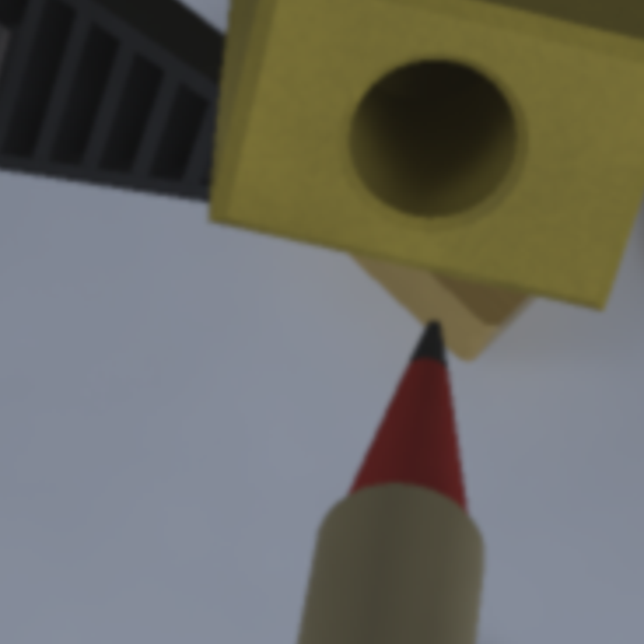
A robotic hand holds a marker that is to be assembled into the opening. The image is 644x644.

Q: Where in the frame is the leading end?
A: (434, 326)
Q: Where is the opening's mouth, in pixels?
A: (433, 144)
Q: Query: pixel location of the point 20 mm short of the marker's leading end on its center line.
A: (412, 469)
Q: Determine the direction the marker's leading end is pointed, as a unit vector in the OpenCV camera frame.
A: [0.10, -0.68, 0.73]
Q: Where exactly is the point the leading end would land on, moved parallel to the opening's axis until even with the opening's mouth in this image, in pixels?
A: (430, 263)
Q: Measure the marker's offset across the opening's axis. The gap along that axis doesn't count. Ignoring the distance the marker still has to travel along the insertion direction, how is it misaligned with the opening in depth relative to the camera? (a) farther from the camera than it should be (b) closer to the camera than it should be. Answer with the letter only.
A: a
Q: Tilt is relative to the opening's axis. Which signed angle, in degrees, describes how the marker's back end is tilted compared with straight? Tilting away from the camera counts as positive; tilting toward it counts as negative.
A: +6°
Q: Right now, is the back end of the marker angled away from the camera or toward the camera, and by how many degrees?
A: Away from the camera, 6 degrees
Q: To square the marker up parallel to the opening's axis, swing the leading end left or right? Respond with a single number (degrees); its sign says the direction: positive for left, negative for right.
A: 7
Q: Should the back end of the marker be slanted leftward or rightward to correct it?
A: It should be slanted rightward.
